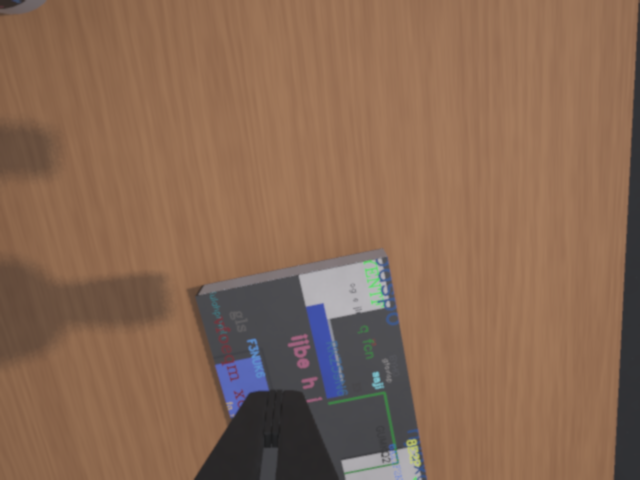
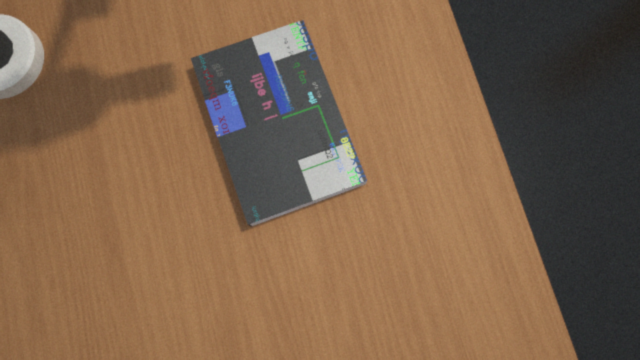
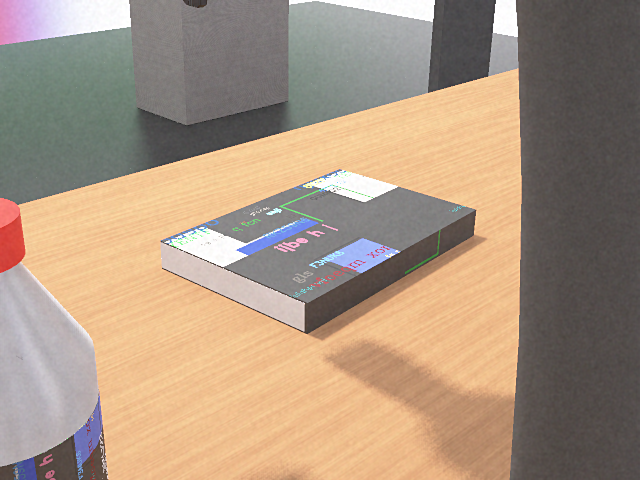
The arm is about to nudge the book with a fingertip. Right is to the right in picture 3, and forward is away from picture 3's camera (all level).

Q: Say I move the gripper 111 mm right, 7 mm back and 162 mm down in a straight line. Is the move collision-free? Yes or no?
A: Yes
